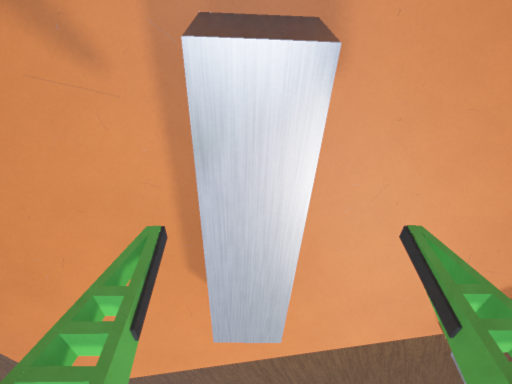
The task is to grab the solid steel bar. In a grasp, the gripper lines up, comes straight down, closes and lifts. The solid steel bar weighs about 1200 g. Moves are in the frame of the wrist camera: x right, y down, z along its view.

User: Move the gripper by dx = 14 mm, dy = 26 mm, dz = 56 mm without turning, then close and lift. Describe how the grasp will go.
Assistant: A finger hits the solid steel bar on the way in.

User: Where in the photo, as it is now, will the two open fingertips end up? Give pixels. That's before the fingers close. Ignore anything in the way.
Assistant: (230, 270) and (375, 269)

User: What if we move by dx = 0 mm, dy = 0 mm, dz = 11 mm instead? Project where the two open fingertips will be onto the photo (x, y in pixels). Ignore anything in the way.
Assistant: (175, 227) and (386, 226)

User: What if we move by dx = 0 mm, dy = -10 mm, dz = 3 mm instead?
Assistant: (169, 196) and (397, 196)
